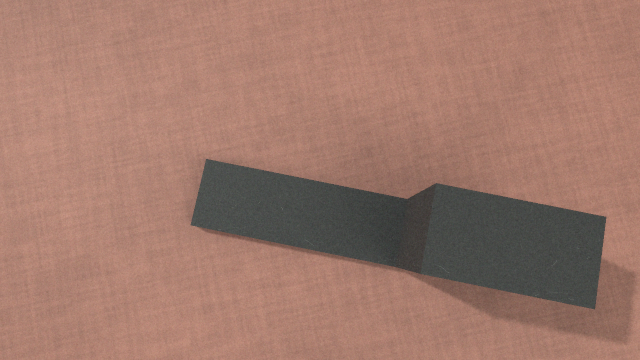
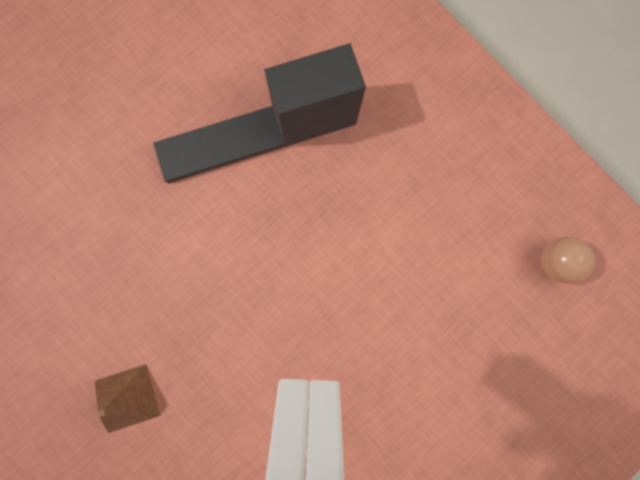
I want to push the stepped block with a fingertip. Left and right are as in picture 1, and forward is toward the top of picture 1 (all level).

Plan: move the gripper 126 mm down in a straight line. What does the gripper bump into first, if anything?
Nothing
